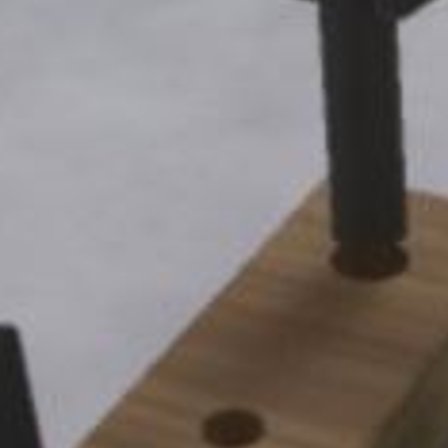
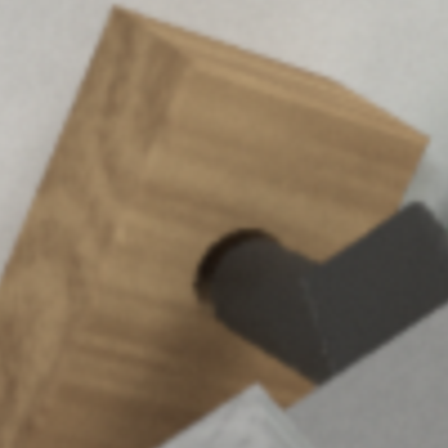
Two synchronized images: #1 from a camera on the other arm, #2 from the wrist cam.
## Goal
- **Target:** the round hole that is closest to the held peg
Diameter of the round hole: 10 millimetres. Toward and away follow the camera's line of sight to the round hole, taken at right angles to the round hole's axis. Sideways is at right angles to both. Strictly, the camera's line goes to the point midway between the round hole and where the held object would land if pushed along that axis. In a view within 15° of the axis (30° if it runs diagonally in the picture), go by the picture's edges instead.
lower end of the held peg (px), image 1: (370, 235)
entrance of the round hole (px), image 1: (369, 259)
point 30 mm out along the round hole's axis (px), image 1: (371, 40)
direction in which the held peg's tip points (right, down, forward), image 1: [0.05, 0.97, 0.22]
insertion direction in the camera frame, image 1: [-0.01, 0.89, 0.45]
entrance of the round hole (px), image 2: (241, 275)
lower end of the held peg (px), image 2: (258, 289)
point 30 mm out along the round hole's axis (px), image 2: (417, 442)
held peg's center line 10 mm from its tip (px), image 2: (304, 314)
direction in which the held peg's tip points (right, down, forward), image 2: [-0.21, -0.06, 0.98]
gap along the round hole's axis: 3.4 mm
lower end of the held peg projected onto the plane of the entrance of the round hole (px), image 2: (241, 273)
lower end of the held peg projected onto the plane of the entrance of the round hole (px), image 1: (370, 258)

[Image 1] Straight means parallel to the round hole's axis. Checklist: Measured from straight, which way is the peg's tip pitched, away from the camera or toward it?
The tip is pitched 14° toward the camera.

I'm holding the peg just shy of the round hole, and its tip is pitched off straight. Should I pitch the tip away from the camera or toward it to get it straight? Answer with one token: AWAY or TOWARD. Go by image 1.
AWAY

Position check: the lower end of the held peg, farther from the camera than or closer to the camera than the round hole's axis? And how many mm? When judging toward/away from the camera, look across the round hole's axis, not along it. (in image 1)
farther, 0.2 mm

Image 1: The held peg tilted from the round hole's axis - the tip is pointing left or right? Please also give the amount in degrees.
right, 3°
